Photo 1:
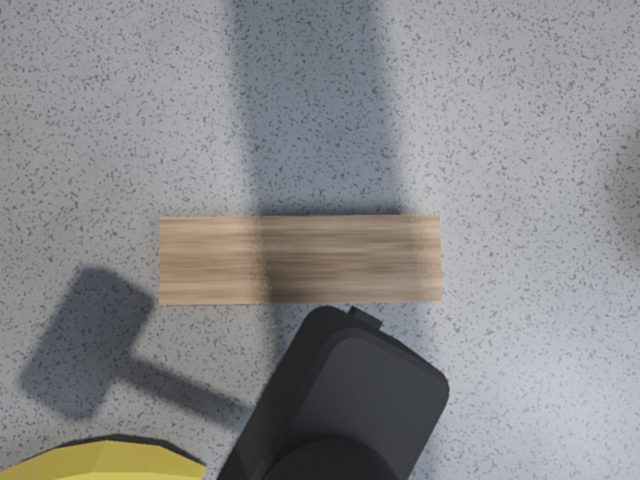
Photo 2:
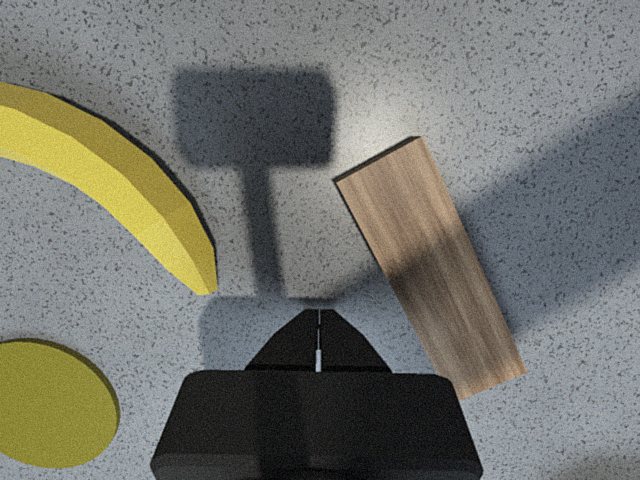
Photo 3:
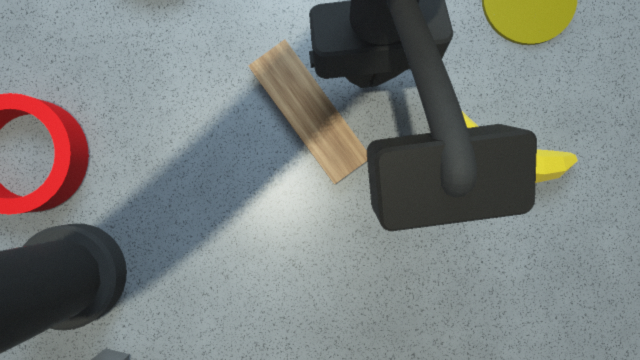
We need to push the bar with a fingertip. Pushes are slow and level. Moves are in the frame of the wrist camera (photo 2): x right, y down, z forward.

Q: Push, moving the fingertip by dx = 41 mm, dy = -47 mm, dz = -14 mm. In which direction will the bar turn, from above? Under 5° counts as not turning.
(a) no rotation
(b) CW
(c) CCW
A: b
